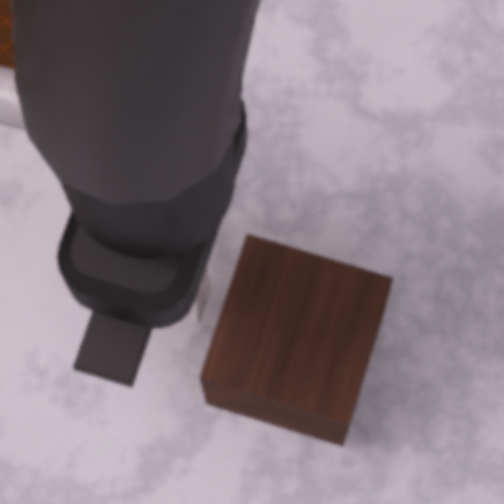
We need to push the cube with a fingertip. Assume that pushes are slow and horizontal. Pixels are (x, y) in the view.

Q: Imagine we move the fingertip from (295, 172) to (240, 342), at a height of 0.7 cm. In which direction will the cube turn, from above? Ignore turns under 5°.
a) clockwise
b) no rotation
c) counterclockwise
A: c

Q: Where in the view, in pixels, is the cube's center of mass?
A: (296, 343)
